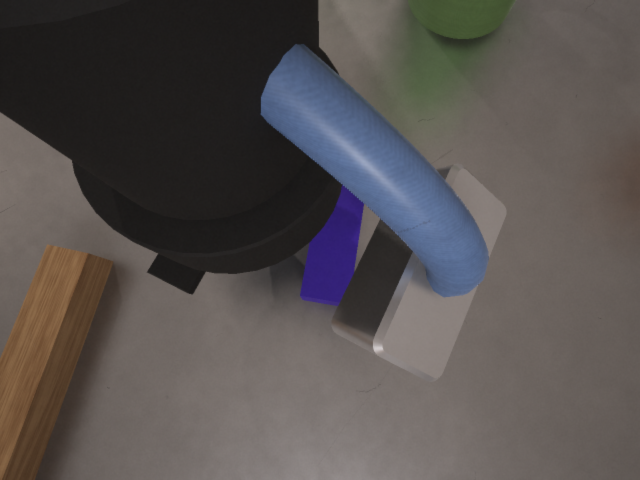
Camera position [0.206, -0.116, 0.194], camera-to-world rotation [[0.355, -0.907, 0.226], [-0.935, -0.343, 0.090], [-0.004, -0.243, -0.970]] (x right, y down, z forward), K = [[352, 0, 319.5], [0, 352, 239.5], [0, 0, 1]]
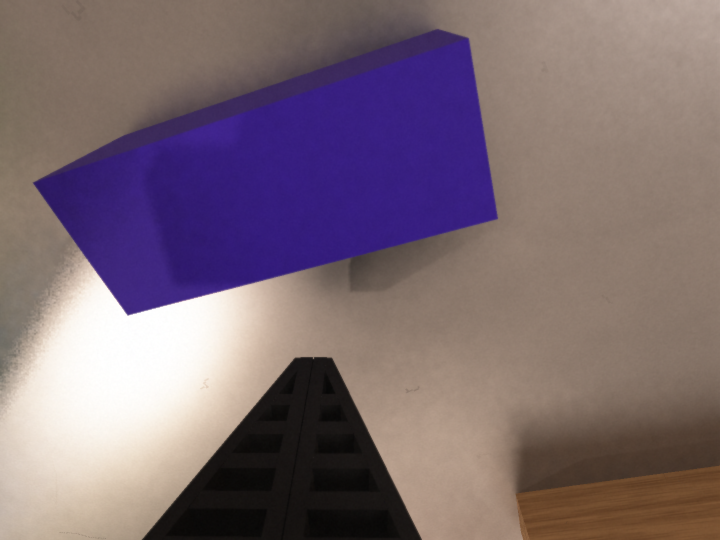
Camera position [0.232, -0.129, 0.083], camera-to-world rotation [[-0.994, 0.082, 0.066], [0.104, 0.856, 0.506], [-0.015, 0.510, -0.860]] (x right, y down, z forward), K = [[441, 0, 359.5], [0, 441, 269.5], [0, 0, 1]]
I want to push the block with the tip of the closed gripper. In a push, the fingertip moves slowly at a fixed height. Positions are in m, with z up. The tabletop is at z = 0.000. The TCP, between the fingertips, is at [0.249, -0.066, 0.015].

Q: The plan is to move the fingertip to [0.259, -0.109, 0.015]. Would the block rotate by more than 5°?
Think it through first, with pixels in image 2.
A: The push goes from [314, 369] to [205, 172].
In image 2, it goes mostly up.
The center of mass is at [283, 171]. Projected to the push's height, it's at [281, 176].
The push's line passes left of the center of mass.
Pushing up, left of the center of mass, turns it clockwise.
Answer: Yes
